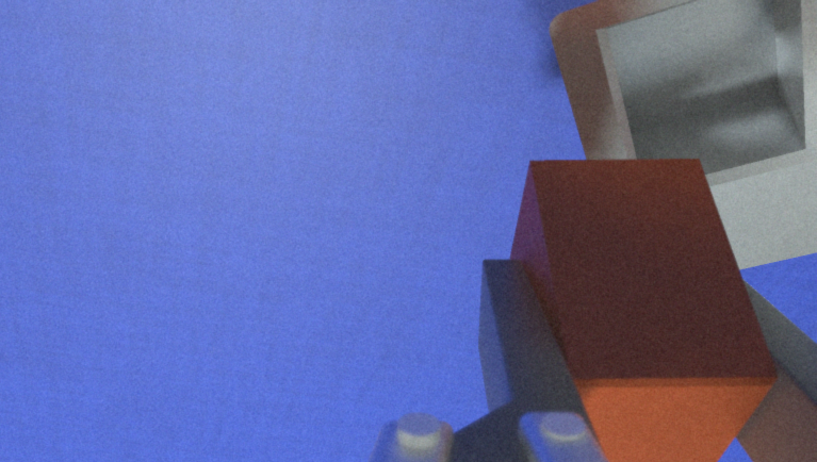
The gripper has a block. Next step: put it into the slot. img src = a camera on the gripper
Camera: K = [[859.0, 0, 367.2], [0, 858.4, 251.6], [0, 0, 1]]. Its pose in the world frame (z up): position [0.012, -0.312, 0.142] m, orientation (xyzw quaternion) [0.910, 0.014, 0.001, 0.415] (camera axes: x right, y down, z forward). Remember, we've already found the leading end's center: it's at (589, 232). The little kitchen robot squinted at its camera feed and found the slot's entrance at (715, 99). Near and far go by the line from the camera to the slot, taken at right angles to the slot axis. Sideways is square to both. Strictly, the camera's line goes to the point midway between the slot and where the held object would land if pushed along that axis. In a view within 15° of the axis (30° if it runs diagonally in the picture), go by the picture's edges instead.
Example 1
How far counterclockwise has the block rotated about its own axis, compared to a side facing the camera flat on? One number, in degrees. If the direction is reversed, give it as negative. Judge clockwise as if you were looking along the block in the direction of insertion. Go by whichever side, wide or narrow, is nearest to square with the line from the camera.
-19
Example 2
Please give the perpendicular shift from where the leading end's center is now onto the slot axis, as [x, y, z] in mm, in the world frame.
[20.7, 16.1, 0.0]
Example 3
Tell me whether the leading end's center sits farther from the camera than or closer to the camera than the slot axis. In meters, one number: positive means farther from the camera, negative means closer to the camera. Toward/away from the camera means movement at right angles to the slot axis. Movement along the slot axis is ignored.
0.005
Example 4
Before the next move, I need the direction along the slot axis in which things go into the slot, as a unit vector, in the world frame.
[0.00, 0.00, -1.00]
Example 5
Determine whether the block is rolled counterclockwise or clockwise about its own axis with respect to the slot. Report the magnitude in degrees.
22° clockwise
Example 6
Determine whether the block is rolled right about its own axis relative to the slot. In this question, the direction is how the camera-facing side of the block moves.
Yes
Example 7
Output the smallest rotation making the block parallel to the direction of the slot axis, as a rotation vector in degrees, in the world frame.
[-2, -1, 0]
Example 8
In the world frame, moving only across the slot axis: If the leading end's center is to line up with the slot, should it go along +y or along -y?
+y
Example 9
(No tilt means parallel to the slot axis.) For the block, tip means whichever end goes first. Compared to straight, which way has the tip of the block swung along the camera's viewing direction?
Toward the camera
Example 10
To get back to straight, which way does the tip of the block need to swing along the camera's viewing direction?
Away from the camera
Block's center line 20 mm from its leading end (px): (612, 328)
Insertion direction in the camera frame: [0.01, -0.75, 0.66]
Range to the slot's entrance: 16.1 cm
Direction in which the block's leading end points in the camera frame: [-0.01, -0.78, 0.63]
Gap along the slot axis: 0.017 m
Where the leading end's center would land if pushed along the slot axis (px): (575, 164)
